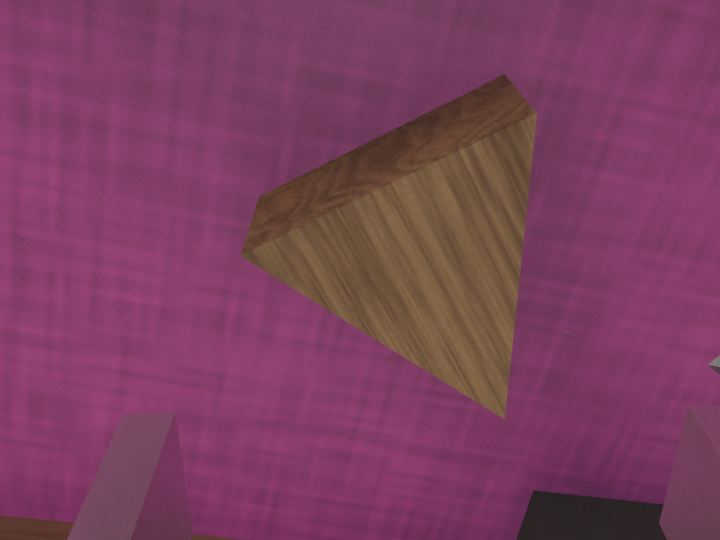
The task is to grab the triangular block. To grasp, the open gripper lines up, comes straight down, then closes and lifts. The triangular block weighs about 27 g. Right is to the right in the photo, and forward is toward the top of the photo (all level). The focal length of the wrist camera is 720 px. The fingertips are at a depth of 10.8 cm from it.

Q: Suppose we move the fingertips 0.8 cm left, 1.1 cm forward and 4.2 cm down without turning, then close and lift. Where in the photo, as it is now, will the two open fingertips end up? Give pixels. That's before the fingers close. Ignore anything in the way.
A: [184, 274] and [558, 269]

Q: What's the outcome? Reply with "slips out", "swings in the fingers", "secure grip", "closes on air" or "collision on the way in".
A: secure grip
